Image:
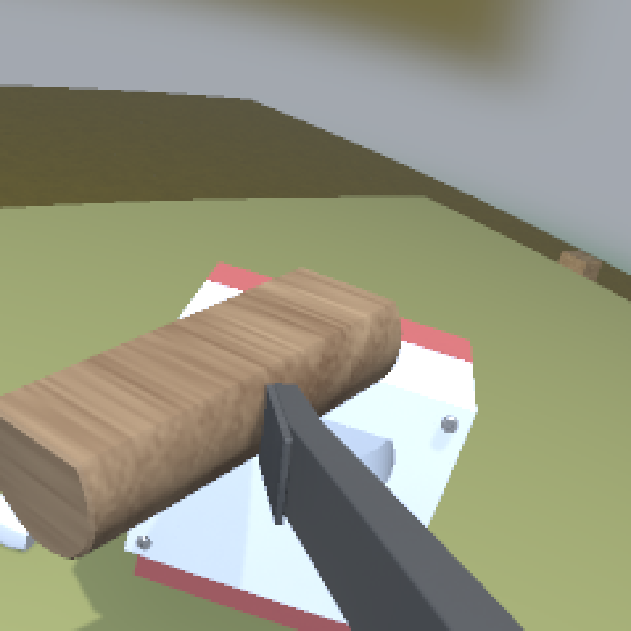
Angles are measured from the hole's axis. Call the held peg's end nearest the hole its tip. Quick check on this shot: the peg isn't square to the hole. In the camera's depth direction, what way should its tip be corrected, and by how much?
Away from the camera, 9°
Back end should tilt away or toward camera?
toward
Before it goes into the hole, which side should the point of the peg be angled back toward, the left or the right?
It should be angled back toward the left.
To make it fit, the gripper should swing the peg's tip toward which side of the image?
Left
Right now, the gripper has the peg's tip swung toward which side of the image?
Right
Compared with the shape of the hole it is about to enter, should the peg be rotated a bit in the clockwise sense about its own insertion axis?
Yes
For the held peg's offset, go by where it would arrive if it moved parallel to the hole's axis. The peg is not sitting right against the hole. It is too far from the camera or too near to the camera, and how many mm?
Too near to the camera, by 44.3 mm.
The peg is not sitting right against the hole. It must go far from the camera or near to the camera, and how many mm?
Far from the camera, by 44.3 mm.
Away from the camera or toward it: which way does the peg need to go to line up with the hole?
away
